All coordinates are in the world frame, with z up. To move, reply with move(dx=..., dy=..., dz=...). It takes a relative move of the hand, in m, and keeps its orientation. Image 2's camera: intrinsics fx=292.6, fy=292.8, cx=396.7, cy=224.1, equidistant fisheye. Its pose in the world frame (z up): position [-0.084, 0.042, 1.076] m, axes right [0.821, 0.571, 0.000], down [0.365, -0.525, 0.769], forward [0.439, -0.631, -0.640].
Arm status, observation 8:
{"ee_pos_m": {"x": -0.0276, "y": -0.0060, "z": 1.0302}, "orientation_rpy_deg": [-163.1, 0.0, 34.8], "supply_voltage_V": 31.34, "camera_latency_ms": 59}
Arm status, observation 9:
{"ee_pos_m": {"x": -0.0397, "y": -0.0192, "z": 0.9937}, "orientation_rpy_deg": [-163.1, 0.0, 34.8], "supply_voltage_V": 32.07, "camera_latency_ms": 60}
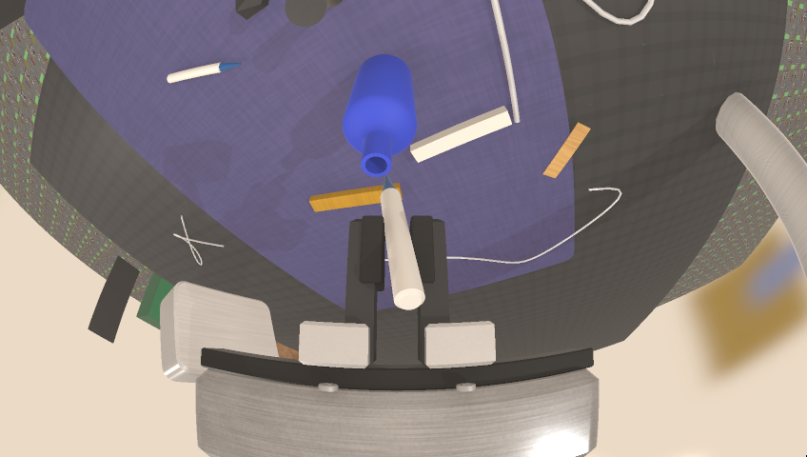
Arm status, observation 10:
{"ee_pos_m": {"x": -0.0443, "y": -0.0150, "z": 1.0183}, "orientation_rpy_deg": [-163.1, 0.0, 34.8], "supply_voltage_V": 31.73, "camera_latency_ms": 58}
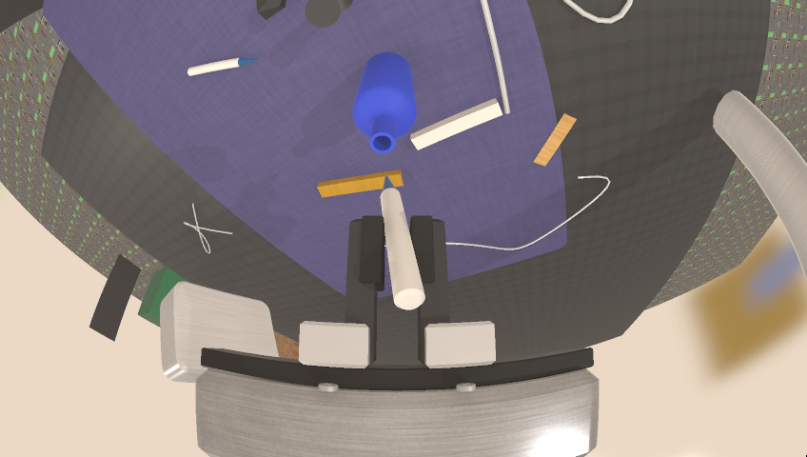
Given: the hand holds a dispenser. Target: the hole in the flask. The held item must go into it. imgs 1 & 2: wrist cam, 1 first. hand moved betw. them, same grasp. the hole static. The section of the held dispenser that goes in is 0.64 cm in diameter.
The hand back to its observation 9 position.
move(dx=0.0046, dy=-0.0042, dz=-0.0246)
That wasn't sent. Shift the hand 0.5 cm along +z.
move(dx=0.0000, dy=0.0000, dz=0.0050)
